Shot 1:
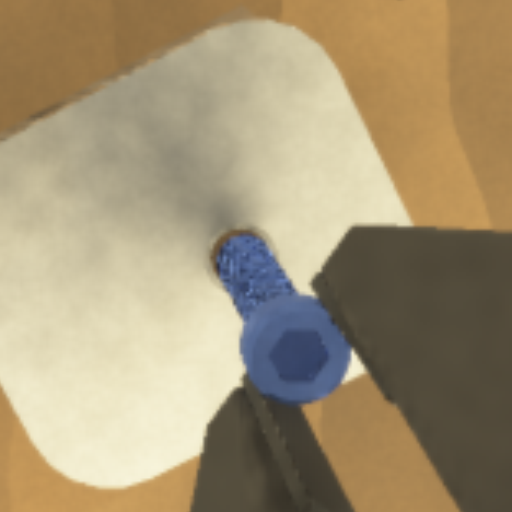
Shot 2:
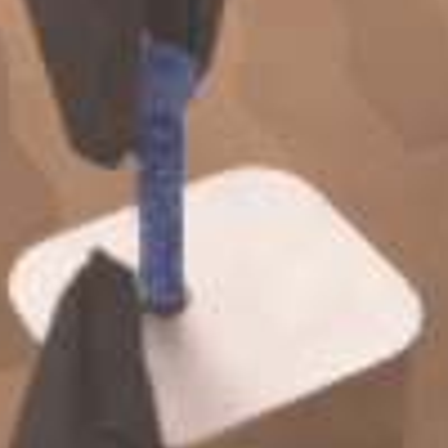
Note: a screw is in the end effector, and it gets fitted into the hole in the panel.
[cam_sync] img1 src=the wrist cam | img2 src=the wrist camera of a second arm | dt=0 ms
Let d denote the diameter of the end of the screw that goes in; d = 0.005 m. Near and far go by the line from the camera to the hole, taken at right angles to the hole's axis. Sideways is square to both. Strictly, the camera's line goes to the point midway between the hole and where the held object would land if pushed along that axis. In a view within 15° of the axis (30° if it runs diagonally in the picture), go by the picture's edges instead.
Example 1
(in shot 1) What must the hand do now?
It's lined up and straight, so slide it straight in.
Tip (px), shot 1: [243, 261]
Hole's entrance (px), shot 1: [241, 259]
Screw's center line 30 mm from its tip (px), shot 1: [297, 353]
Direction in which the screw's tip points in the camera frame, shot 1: [0.00, -0.26, 0.97]
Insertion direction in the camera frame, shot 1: [0.00, -0.26, 0.96]
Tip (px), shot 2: [162, 289]
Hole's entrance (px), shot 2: [163, 297]
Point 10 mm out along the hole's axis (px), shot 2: [161, 228]
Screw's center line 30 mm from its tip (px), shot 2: [156, 69]
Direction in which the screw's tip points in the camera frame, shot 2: [0.06, 0.83, 0.55]
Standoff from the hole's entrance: 1.2 mm
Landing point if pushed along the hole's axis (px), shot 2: [162, 297]
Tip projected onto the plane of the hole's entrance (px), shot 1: [241, 258]
